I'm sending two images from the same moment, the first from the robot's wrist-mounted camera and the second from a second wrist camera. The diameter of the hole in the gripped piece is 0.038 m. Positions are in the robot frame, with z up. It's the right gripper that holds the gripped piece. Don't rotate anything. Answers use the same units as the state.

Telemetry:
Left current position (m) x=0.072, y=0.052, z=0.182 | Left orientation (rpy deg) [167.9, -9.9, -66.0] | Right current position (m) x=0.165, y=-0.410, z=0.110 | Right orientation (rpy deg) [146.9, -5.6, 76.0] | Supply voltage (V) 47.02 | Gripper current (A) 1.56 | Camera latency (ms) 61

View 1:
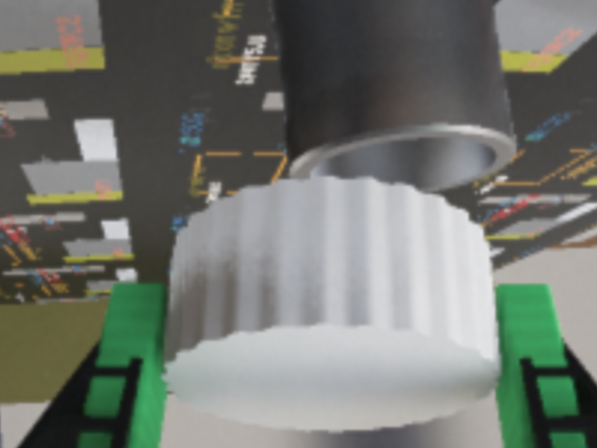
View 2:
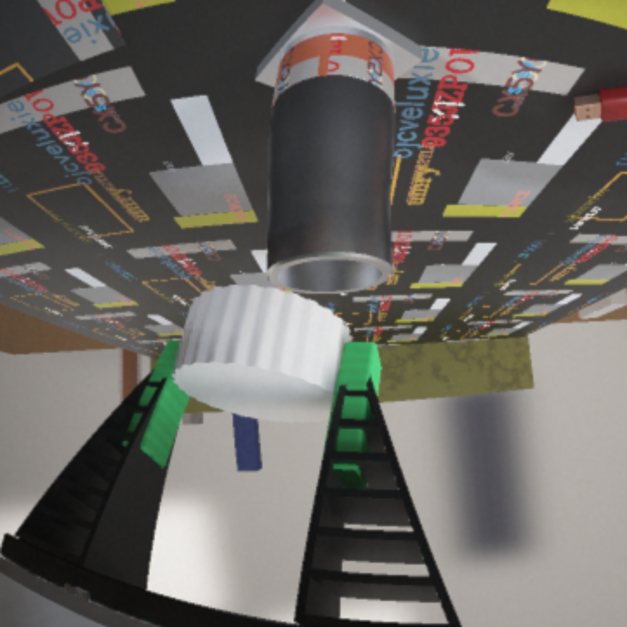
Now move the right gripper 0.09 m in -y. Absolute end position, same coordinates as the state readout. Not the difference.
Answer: x=0.165, y=-0.500, z=0.110
